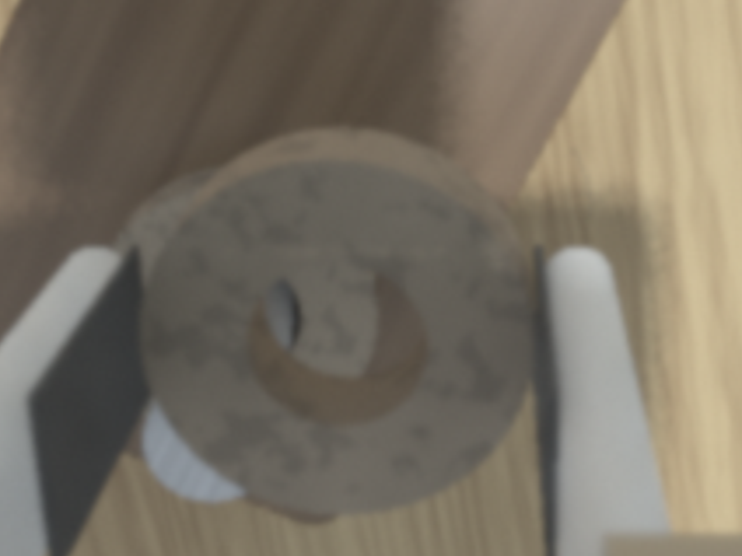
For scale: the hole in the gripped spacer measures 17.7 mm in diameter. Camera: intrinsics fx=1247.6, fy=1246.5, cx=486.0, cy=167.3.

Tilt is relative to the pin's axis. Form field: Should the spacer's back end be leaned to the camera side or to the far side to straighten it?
The back end should be leaned 4° to the camera side.
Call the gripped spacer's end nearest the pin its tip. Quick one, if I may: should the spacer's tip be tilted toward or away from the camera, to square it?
Away
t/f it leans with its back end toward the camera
false
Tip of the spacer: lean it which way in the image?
Left
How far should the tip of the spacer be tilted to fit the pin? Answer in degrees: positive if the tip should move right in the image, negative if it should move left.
-6°
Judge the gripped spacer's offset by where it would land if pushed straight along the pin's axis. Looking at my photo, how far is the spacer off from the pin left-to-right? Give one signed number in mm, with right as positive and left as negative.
+12.8 mm
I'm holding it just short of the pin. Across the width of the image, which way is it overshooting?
To the right.
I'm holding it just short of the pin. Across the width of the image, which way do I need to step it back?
To the left.
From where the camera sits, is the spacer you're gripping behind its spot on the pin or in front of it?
In front
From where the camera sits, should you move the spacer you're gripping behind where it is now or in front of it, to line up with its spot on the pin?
Behind
